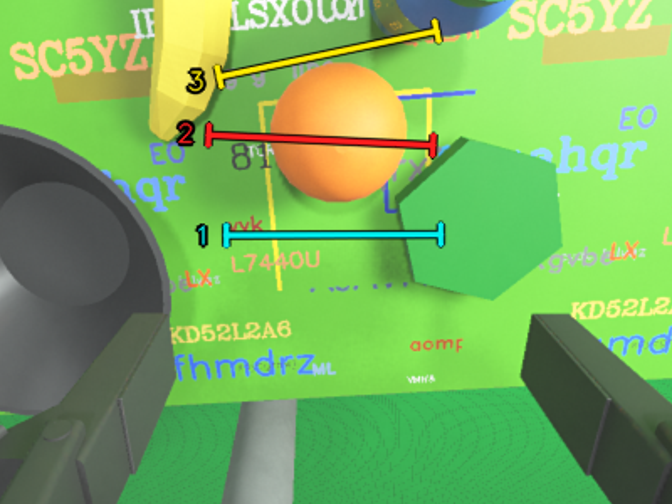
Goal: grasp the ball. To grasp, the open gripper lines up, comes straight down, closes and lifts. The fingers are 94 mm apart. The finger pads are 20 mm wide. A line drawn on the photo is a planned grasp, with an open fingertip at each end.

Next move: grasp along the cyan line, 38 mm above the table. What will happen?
The fingers miss it, and close on air.
